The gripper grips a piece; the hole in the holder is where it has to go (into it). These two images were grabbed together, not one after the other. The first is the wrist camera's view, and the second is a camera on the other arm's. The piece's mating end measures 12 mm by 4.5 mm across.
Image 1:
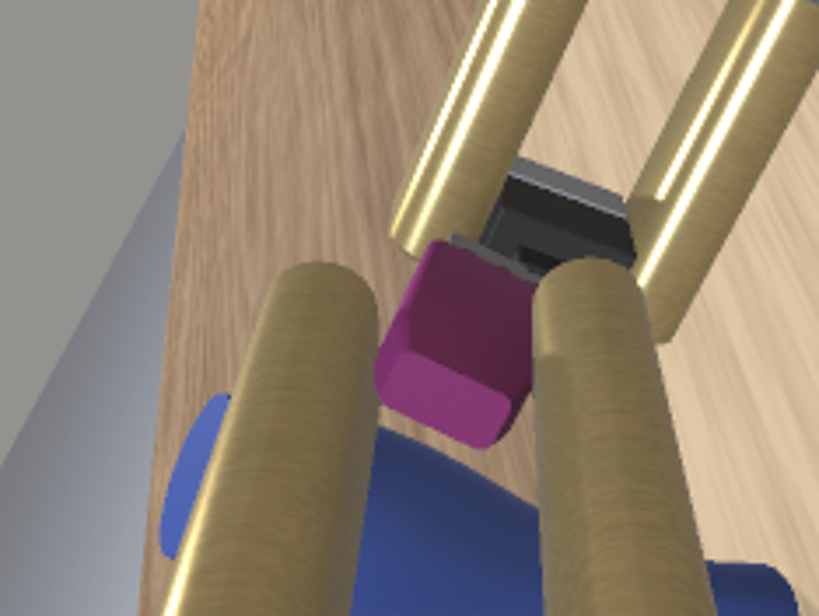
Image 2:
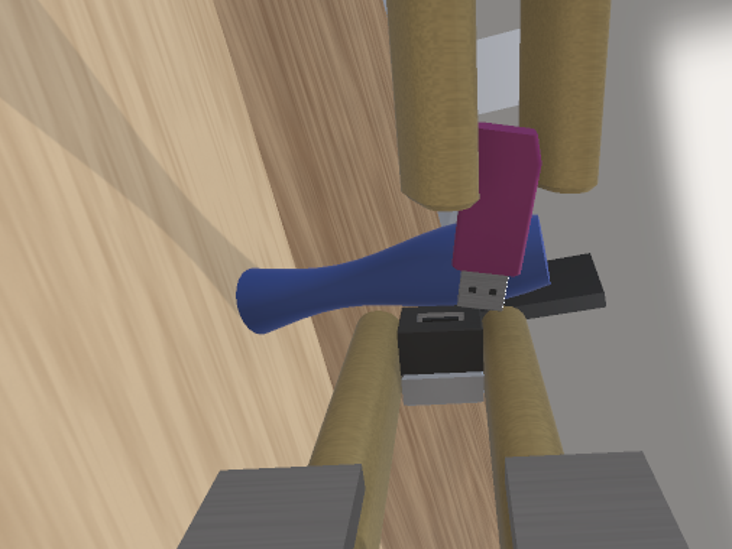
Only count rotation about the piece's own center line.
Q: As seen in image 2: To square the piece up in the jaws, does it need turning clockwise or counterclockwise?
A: Counterclockwise
